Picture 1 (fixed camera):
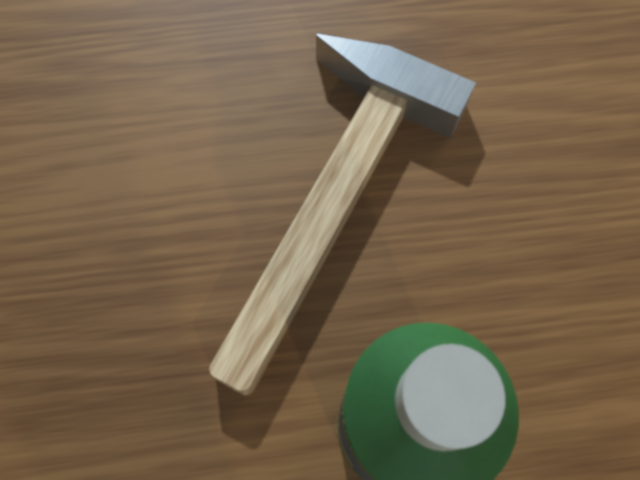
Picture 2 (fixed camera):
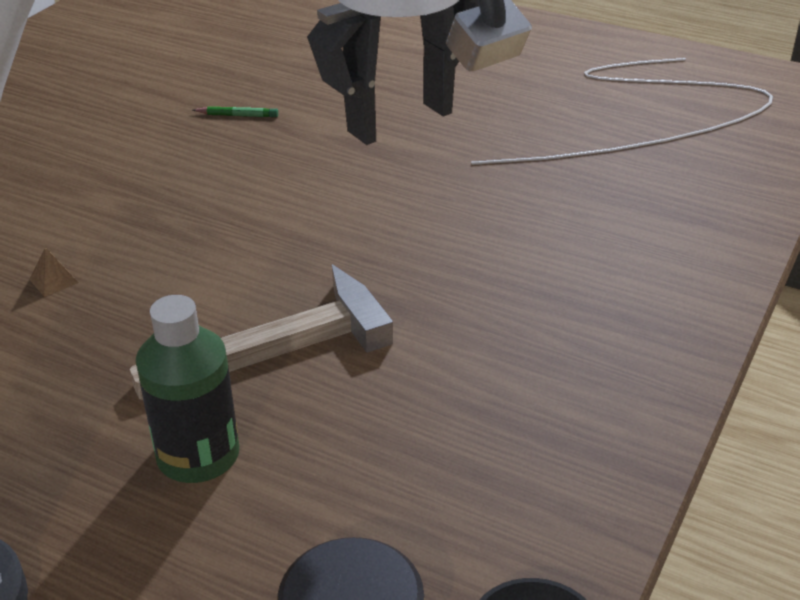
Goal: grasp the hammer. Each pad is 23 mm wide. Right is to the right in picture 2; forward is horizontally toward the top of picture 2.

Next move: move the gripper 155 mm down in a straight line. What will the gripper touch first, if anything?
Nothing
